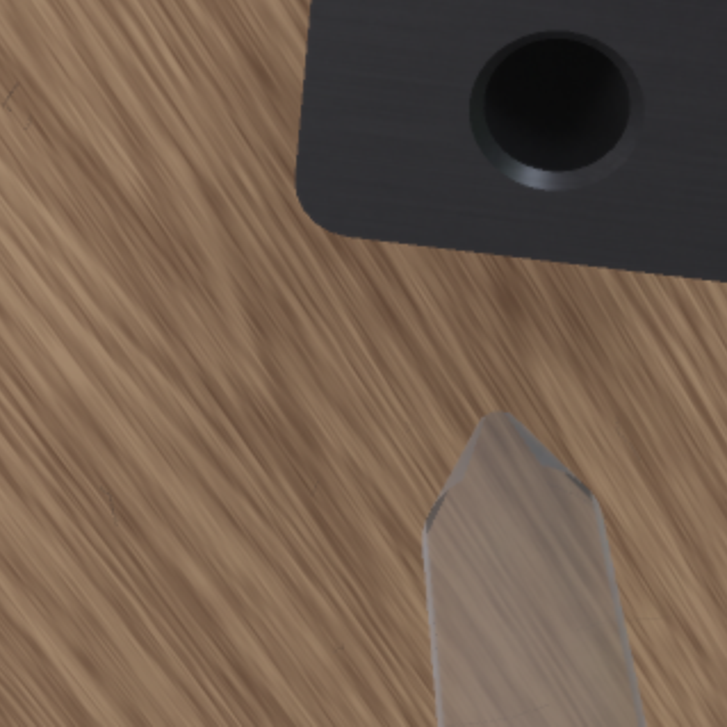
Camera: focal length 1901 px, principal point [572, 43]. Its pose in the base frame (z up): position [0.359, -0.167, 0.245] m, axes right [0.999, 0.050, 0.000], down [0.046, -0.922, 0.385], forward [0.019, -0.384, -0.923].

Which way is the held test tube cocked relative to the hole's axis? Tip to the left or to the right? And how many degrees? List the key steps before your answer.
Tip at [497, 428]
30 mm back along its center line: [535, 681]
If it were straight, that would be at [483, 654]
The difference has a component of 52.5 px to the right
At about 13.11 px/mm, that's 52.5 / 13.11 = 4.0 mm
Its back end leans asin(4.0 / 30) = 8° that way, so its tip points to the left
=> left, 8°
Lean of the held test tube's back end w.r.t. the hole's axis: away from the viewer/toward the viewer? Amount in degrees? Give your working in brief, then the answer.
If it were straight, the held test tube would be seen about 34° from end-on
It's seen about 40° from end-on
Its back end leans 40 - 34 = 6° away from the viewer, so its tip points toward the viewer
=> away, 6°
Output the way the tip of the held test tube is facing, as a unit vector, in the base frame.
[-0.13, 0.09, -0.99]
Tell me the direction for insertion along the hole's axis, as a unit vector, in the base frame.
[0.00, 0.00, -1.00]
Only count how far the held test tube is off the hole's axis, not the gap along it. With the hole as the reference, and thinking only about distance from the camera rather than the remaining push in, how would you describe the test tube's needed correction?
Closer to the camera
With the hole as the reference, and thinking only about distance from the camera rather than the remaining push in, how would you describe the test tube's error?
Further from the camera than the target
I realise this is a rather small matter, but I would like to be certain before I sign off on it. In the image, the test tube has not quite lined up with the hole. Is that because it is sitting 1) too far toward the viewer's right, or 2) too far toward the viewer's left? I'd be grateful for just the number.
2
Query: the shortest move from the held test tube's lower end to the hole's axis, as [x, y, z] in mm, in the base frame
[4.4, 12.6, 0.0]
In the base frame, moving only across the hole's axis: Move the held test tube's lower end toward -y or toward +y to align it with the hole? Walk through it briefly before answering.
Move to the right ≈ 4.5 mm, along [1.00, 0.00, 0.00]
Move away from the viewer ≈ -12.6 mm, along [0.00, -1.00, 0.00]
y: 4.5 × 0.0 + -12.6 × -1.0 = 12.6 mm
=> +y
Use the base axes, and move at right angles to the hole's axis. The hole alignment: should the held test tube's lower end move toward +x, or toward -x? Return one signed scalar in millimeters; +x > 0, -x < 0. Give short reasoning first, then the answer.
Move to the right ≈ 4.5 mm, along [1.00, 0.00, 0.00]
Move away from the viewer ≈ -12.6 mm, along [0.00, -1.00, 0.00]
x: 4.5 × 1.0 + -12.6 × 0.0 = 4.5 mm
=> 4.5
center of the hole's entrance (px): [556, 111]
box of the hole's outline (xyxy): [483, 43, 630, 178]
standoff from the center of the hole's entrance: 41.5 mm
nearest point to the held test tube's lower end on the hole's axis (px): [553, 309]
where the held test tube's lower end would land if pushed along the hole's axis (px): [511, 213]
